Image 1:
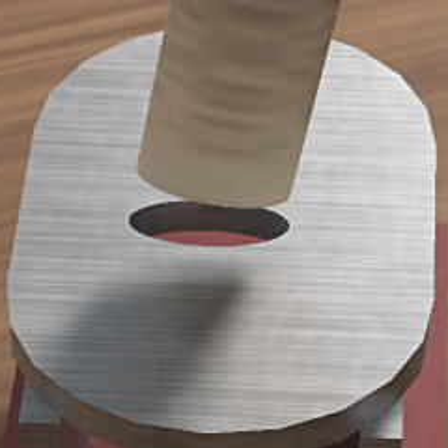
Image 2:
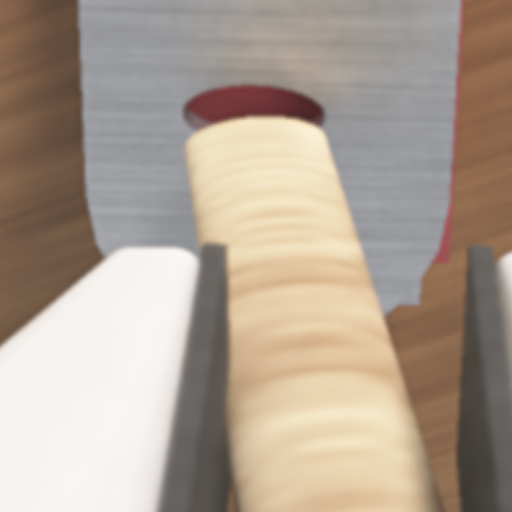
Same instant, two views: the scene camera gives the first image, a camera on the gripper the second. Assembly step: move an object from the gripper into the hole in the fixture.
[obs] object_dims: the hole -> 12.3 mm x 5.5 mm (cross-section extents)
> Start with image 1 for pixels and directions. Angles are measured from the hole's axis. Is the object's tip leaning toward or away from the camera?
It's leaning away from the camera.
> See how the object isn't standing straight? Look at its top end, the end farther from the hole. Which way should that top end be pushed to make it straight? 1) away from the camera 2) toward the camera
1
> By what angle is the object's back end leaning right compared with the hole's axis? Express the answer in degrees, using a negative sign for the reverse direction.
10
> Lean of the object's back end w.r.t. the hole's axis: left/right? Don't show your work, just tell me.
right
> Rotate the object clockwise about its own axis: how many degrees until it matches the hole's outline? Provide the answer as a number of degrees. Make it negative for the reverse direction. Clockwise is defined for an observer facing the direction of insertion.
1
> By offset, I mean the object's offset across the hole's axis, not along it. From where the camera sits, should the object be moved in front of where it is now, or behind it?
behind
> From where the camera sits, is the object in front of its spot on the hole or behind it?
in front
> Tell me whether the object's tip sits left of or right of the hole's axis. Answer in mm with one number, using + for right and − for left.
0.2
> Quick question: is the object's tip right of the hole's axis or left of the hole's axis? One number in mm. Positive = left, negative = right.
-0.2
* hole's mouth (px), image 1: [209, 223]
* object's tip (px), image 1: [212, 188]
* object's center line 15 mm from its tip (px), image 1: [247, 36]
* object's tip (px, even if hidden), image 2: [254, 140]
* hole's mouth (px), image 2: [254, 114]
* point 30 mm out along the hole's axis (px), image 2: [224, 287]
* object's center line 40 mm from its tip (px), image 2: [329, 462]
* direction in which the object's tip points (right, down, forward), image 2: [-0.21, -0.44, 0.88]
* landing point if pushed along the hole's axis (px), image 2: [257, 122]
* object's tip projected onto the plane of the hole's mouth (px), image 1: [212, 229]
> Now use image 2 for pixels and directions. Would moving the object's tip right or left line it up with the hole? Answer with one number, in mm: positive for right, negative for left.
-0.4
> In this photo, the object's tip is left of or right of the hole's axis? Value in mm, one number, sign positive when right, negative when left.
0.4
